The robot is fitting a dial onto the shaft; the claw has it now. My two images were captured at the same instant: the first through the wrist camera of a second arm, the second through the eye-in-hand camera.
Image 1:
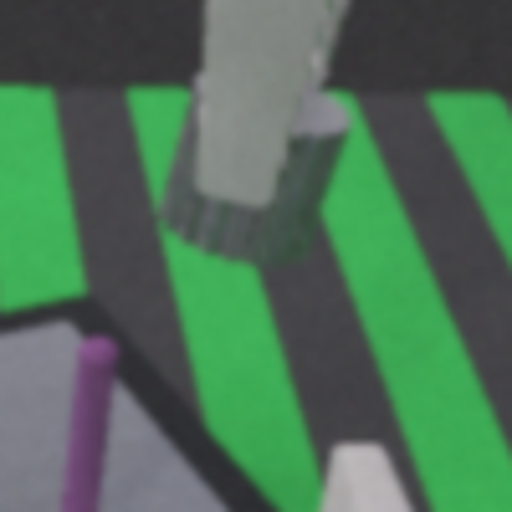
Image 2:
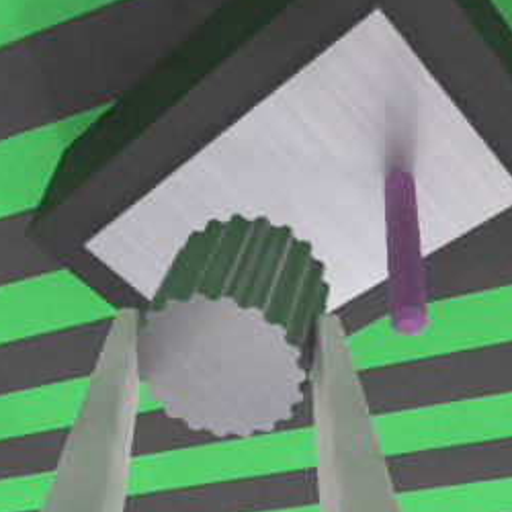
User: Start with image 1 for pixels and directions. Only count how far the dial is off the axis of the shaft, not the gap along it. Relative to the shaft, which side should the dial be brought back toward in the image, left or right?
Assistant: Left

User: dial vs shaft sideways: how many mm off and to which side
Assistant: 19.2 mm, right

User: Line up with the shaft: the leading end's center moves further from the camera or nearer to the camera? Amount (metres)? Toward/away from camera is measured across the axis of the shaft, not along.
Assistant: nearer, 0.0255 m

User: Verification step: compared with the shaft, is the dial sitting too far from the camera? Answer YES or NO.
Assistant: YES

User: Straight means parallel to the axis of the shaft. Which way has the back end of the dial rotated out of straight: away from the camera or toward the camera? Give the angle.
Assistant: Away from the camera, 6°

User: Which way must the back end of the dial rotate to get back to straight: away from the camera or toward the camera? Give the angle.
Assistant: Toward the camera, 6°
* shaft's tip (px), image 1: (99, 343)
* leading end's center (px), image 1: (233, 230)
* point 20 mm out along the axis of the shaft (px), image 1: (111, 236)
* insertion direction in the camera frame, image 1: [-0.03, 0.75, 0.66]
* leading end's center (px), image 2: (250, 285)
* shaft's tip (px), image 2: (409, 326)
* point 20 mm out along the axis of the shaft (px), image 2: (414, 407)
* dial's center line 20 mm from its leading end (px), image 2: (221, 357)
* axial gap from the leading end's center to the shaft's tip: 0.0088 m
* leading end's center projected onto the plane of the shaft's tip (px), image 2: (255, 252)
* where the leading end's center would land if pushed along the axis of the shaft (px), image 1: (225, 274)

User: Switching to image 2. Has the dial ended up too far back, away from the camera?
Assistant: No

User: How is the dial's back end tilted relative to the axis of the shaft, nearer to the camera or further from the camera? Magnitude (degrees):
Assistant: nearer, 7°

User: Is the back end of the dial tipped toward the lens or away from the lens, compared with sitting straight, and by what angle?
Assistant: Toward the lens, 7°
